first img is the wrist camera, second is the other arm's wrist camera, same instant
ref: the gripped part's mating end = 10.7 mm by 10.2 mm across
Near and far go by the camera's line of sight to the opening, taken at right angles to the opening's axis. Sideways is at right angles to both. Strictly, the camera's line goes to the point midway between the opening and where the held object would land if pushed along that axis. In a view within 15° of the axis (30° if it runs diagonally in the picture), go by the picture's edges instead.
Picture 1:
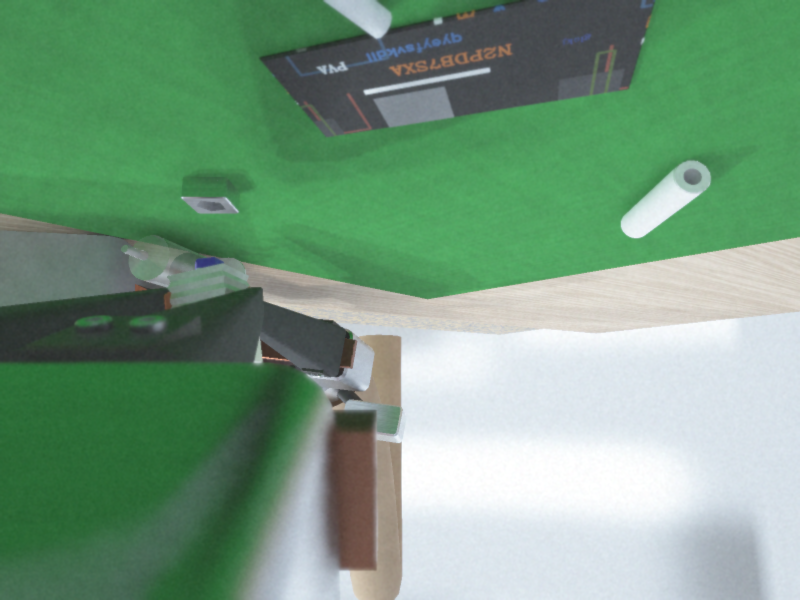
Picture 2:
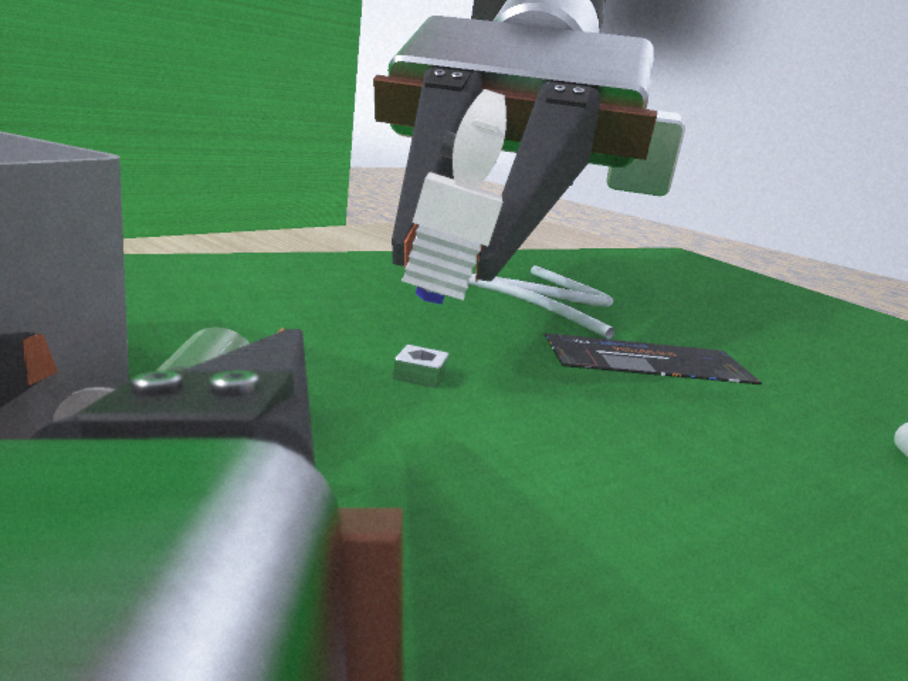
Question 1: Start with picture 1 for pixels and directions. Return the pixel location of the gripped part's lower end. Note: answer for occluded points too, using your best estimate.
(208, 261)
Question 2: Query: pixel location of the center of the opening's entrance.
(211, 206)
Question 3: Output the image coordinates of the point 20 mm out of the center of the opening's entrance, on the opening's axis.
(207, 256)
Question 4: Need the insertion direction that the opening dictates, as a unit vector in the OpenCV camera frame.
[0.00, -0.98, 0.18]
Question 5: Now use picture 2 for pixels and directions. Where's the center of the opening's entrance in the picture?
(422, 355)
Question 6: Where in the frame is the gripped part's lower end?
(430, 298)
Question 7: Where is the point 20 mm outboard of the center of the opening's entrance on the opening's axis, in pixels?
(428, 303)
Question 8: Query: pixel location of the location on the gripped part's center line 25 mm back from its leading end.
(451, 231)
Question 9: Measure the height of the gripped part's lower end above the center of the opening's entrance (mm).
22
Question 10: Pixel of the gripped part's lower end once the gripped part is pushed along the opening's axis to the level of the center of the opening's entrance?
(423, 355)
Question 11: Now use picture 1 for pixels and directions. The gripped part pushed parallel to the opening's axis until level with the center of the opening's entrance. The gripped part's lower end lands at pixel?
(212, 206)
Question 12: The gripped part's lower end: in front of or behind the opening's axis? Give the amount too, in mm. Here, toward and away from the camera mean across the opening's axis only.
0 mm
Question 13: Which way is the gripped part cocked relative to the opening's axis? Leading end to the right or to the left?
Left
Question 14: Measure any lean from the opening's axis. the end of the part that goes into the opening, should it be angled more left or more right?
right
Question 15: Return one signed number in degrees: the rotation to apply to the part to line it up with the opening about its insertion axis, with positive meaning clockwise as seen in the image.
10
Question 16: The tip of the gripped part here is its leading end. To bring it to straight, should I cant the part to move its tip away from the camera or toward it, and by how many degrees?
Tip toward the camera, 5°
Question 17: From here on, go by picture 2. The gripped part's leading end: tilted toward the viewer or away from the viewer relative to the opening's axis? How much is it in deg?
0°
